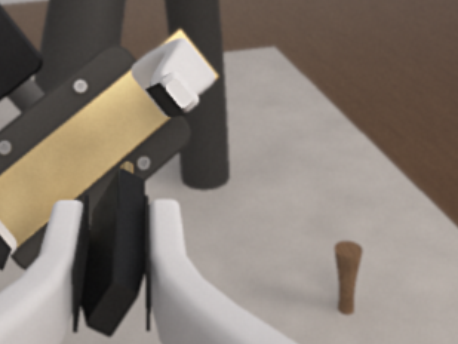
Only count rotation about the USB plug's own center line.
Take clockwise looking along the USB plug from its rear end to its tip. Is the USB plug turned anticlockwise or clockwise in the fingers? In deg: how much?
30.3° clockwise
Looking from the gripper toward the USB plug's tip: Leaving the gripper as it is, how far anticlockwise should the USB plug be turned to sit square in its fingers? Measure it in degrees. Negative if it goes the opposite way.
30.3
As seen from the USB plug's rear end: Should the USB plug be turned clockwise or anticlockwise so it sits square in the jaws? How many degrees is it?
30.3° anticlockwise
